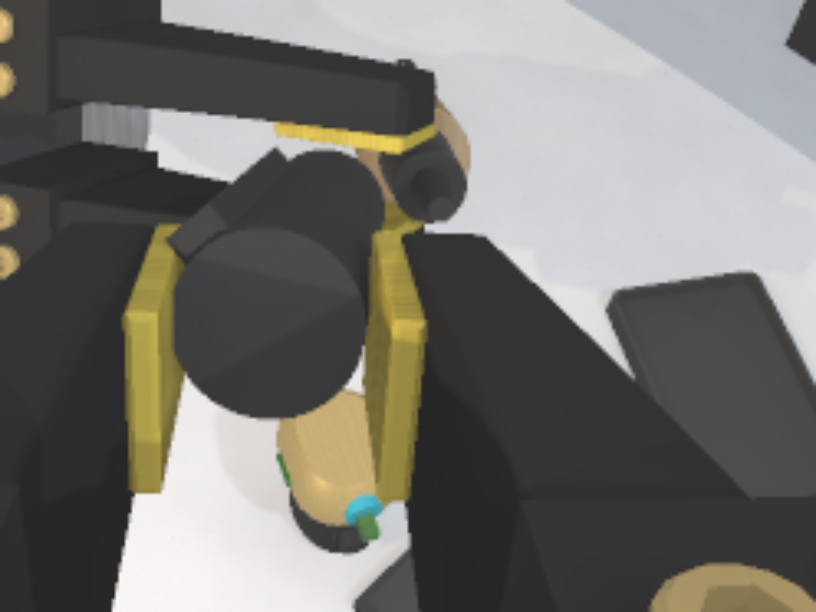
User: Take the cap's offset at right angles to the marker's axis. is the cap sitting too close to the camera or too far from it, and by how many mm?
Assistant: too close to the camera, 5.6 mm
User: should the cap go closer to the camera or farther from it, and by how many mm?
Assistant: farther from the camera, 5.6 mm
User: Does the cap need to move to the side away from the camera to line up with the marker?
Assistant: Yes
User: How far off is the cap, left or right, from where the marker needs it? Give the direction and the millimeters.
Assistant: 13.6 mm left
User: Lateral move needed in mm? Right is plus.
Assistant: 13.6 mm
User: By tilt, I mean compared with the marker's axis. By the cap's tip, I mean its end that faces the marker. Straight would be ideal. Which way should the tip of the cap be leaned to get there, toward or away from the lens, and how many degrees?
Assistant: Toward the lens, 7.9°
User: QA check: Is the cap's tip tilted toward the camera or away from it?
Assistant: The tip is tilted 7.9° away from the camera.
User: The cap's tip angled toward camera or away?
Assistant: away
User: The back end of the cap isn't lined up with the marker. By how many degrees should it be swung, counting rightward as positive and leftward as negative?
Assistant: +4.5°
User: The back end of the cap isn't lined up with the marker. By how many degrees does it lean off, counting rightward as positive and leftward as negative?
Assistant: -4.5°
